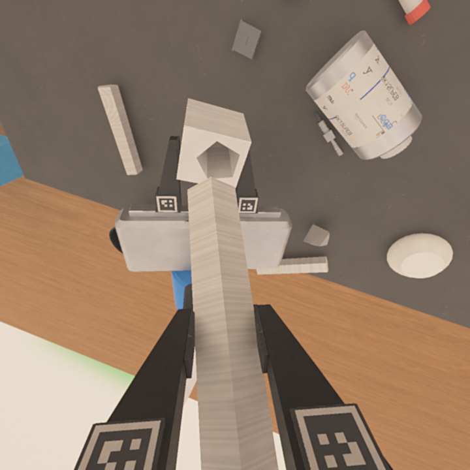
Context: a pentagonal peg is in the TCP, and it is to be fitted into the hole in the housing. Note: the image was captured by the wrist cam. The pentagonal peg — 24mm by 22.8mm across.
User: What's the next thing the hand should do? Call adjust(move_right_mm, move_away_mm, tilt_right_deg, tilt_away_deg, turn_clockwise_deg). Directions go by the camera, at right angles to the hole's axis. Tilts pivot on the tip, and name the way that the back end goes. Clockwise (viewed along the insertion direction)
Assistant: adjust(5.0, 1.5, -3, -17, -3)

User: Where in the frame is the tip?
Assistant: [211, 192]

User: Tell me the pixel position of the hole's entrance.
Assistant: [218, 162]

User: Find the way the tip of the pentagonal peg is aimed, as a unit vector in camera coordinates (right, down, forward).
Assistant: [-0.12, -0.89, 0.45]

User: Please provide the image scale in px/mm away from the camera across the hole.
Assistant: 1.5

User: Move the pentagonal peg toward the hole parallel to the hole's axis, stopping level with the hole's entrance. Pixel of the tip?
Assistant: [210, 160]
